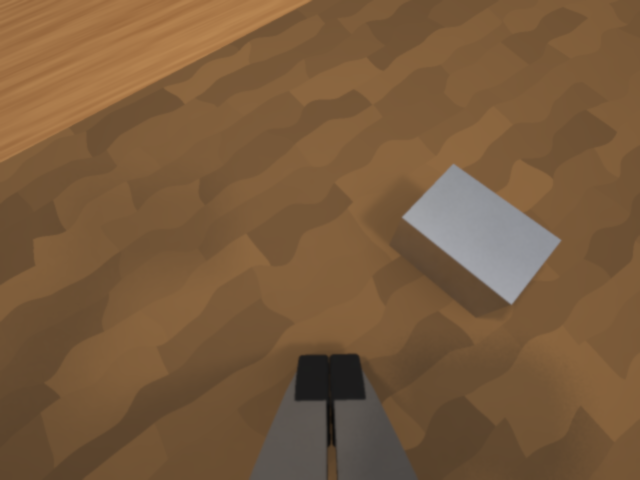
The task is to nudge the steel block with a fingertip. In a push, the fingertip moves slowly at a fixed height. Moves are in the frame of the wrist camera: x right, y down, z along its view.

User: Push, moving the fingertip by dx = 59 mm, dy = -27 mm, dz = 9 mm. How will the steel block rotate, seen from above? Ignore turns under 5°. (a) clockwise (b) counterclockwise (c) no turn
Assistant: b

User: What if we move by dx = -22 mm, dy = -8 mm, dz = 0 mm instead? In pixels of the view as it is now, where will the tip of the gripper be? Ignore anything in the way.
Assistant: [256, 345]
